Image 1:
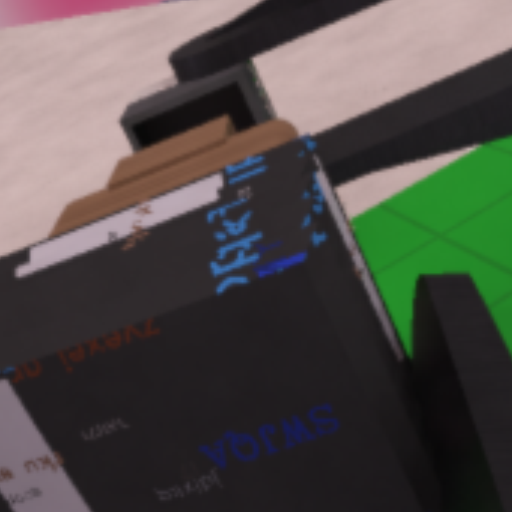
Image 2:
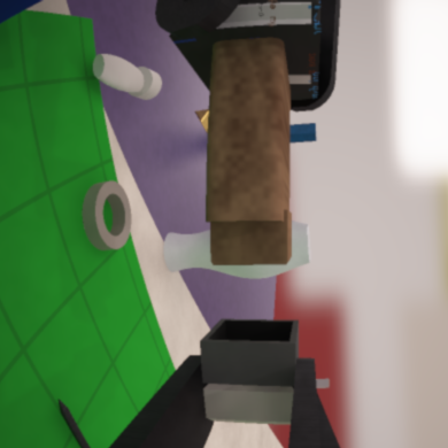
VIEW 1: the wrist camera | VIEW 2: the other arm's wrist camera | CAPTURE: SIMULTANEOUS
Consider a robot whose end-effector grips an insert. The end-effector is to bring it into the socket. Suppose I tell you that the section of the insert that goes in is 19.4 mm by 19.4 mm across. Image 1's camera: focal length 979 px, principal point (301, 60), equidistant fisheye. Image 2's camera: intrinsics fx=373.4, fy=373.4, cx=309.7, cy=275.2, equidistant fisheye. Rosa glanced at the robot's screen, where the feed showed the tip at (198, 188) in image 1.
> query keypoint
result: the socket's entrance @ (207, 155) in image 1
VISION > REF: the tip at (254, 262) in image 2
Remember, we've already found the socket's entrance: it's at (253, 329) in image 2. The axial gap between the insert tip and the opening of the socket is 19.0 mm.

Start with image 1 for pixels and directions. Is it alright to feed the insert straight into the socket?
Yes. It's lined up and straight, so push it straight in.
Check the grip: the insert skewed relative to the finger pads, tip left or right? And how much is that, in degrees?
1 degree left
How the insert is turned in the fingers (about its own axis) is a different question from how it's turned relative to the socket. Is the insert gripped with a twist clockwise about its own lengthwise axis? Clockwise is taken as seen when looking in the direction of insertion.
no
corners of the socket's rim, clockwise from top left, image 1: (130, 125), (237, 80), (284, 184), (179, 226)
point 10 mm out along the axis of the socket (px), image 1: (203, 173)
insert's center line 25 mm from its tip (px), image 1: (184, 249)
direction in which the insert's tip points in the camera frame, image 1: [-0.02, -0.22, 0.98]
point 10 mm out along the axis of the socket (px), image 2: (253, 294)
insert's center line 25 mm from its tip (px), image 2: (254, 170)
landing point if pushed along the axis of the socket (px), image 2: (255, 329)
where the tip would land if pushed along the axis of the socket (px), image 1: (206, 152)
